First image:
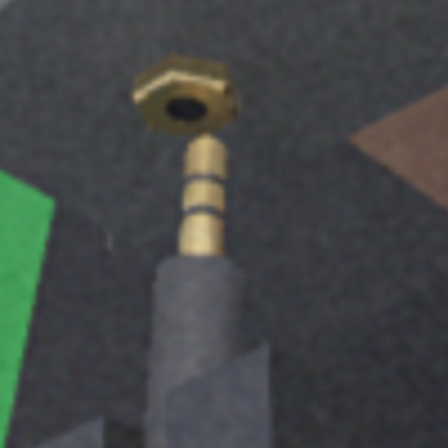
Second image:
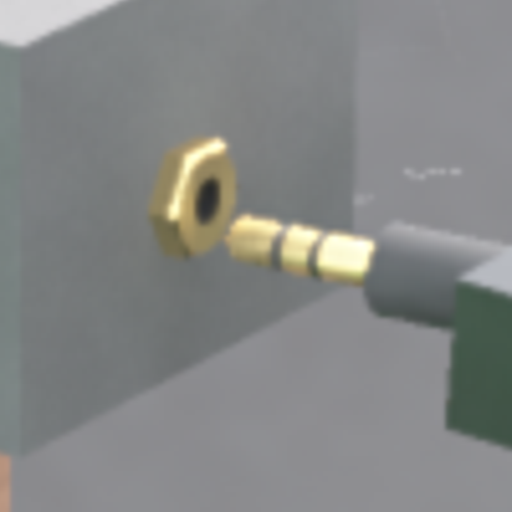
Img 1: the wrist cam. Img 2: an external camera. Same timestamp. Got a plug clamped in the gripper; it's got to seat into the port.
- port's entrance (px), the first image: (186,109)
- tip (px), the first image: (207,145)
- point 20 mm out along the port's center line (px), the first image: (175,299)
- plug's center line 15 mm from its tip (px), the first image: (199,286)
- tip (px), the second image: (236,238)
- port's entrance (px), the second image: (207,201)
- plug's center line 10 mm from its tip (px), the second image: (344,260)
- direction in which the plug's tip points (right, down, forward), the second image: [-0.80, -0.20, 0.57]
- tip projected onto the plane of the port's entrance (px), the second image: (207,232)
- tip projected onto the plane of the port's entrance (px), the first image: (208,121)
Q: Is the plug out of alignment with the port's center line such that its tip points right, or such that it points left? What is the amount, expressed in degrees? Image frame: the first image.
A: 0.3 degrees right
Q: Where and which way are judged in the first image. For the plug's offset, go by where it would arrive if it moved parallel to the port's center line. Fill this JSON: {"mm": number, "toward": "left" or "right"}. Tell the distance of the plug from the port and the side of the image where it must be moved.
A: {"mm": 2, "toward": "left"}
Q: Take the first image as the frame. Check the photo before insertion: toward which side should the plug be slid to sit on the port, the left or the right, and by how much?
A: The left, 2 mm
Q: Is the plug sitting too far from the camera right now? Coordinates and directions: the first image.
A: Yes
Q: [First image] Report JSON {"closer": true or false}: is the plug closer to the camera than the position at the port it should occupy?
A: {"closer": false}
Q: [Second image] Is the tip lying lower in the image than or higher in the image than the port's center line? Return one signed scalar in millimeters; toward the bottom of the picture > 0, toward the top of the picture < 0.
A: 2
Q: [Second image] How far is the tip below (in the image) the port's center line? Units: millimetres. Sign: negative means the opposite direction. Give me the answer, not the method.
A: 2
